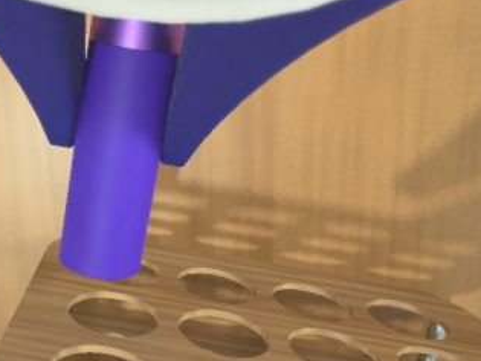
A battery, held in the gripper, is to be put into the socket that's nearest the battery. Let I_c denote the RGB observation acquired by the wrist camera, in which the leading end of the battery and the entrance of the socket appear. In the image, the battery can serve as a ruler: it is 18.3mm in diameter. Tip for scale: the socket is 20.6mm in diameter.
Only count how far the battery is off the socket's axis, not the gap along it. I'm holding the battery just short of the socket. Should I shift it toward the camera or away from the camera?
I should shift it toward the camera.
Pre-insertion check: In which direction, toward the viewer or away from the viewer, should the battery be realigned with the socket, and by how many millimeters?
Toward the viewer, 3 mm
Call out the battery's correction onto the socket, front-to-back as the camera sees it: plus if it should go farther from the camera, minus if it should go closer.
-3 mm
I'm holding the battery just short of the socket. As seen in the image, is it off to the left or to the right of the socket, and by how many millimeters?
To the left, 5 mm
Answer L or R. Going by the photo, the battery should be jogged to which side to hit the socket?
R
